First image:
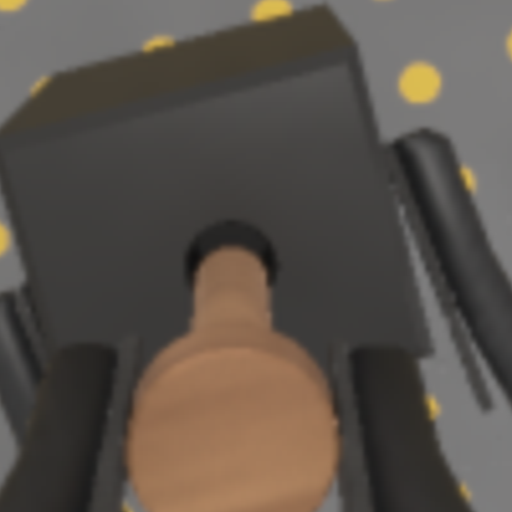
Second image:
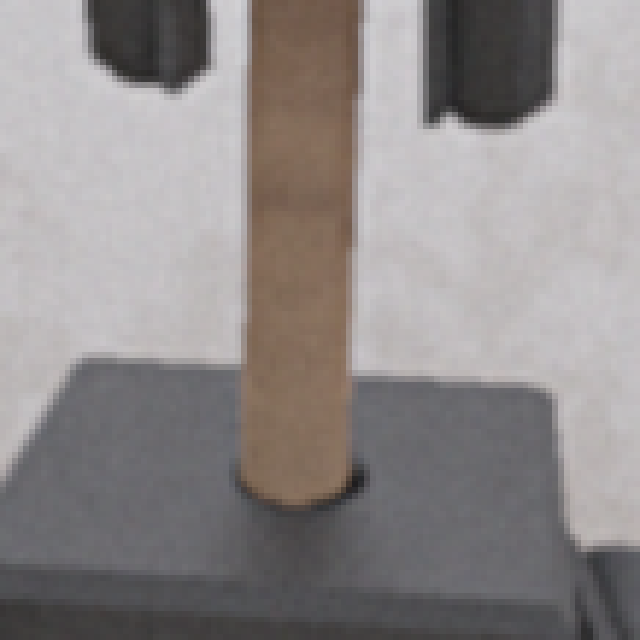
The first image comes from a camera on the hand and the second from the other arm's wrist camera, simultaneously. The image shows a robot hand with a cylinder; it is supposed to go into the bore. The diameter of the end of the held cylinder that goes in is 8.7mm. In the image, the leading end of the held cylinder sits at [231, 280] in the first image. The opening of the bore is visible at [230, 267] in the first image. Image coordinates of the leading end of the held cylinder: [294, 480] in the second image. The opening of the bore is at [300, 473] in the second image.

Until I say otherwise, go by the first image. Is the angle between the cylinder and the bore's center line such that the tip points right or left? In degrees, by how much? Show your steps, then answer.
Tip at [231, 280]
30 mm back along its center line: [232, 371]
If it were straight, that would be at [229, 366]
The difference has a component of 3.3 px right
At about 9.86 px/mm, that's 3.3 / 9.86 = 0.3 mm
Its rear end leans asin(0.3 / 30) = 1° that way, so its tip points left
So: left, 1°

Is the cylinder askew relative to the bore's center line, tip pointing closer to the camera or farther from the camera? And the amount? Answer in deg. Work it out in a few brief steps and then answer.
If it were straight, the cylinder would be seen about 17° from end-on
It's seen about 18° from end-on
Its rear end leans 18 - 17 = 1° farther from the camera, so its tip points closer to the camera
So: closer, 1°

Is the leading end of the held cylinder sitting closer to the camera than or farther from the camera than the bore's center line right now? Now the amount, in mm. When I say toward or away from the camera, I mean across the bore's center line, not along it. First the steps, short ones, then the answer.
The first image: tip at [231, 280], bore at [230, 267]
The second image: tip at [294, 480], bore at [300, 473]
Let g be the gap along the axis, d the offset away from the first image's camera, and s the offset to the right in the first image
s ≈ 0.1 mm
In the first image it looks 1.7 mm out along the axis: 0.28 g + 0.96 d = 1.7
In the second image it looks -0.5 mm out along the axis: 0.88 g - 0.44 d - 0.18 s = -0.5
Solving: g = 0.3 mm, d = 1.7 mm
So: farther, 1.7 mm
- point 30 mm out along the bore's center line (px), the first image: [228, 349]
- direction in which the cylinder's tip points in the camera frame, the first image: [-0.06, -0.14, 0.99]
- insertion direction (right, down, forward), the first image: [-0.05, -0.12, 0.99]
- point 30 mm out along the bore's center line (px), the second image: [308, 121]
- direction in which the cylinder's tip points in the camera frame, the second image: [-0.04, 0.94, 0.35]
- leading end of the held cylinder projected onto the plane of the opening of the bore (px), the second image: [294, 483]
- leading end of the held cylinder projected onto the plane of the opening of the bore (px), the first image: [231, 280]

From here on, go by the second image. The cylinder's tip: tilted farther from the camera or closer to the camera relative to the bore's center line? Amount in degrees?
farther, 1°
